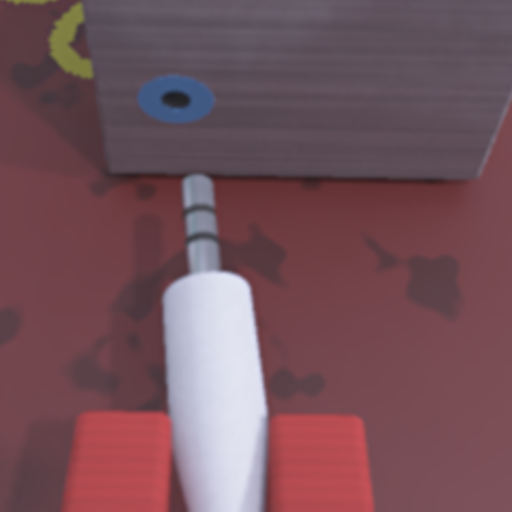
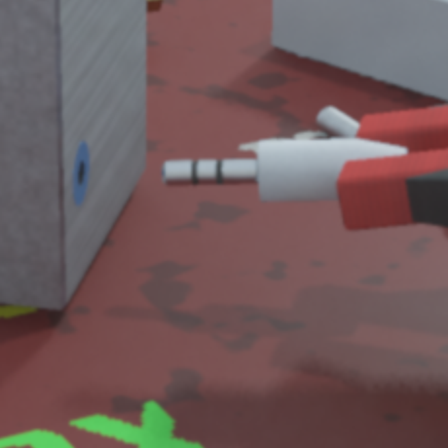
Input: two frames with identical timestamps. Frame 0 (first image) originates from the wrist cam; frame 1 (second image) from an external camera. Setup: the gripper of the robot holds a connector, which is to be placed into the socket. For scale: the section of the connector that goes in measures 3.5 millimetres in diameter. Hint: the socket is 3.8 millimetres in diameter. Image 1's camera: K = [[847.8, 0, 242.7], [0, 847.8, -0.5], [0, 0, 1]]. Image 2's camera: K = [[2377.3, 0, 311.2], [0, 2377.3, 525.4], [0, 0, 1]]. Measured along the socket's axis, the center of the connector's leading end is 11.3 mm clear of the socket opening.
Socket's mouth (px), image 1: [175, 99]
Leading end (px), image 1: [195, 181]
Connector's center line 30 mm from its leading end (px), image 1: [223, 467]
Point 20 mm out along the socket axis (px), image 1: [164, 252]
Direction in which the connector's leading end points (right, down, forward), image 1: [-0.12, -0.66, 0.74]
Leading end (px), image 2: [163, 173]
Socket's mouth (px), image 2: [81, 173]
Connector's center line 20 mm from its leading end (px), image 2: [302, 170]
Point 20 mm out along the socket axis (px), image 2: [218, 188]
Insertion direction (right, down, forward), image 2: [-0.98, -0.12, 0.13]
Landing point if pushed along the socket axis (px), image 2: [86, 165]
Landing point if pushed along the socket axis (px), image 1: [199, 100]
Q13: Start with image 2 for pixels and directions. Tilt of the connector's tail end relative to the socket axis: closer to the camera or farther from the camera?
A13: Farther
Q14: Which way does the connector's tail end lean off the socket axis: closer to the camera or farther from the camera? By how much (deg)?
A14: Farther, 4.5 degrees
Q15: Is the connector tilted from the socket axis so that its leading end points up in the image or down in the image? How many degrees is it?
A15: Down, 7.1 degrees
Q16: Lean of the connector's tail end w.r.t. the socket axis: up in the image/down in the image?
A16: Up
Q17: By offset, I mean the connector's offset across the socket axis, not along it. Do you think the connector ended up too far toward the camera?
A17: No
